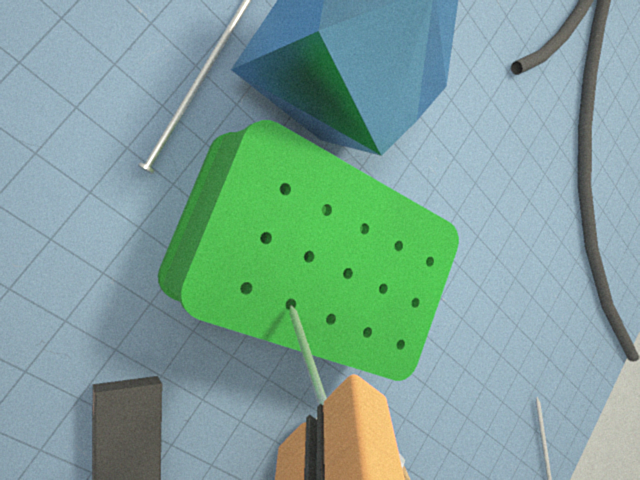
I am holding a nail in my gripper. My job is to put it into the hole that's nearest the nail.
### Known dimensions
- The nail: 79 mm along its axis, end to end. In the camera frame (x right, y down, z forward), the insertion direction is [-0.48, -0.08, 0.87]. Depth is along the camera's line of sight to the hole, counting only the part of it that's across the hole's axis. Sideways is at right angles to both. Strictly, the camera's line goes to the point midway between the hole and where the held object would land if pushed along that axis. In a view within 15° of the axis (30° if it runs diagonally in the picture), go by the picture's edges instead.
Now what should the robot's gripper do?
Tilt the nail's back end 26 deg toward the top of the picture, pivoting on its tip. Then push it straight in.
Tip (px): [290, 305]
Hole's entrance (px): [290, 304]
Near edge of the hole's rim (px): [285, 302]
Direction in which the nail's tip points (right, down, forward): [-0.22, -0.47, 0.86]
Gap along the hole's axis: 1.2 mm
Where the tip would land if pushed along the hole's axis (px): [289, 305]
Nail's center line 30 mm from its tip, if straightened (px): [347, 331]
